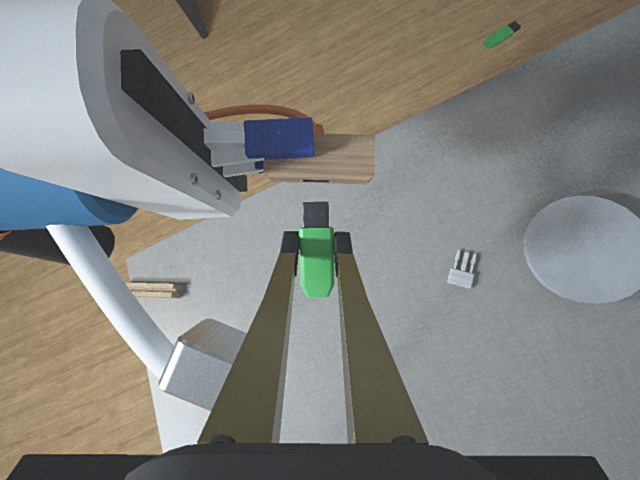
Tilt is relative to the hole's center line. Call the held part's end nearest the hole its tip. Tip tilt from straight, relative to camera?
11° toward the camera.
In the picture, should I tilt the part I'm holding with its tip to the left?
No
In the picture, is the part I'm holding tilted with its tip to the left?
Yes
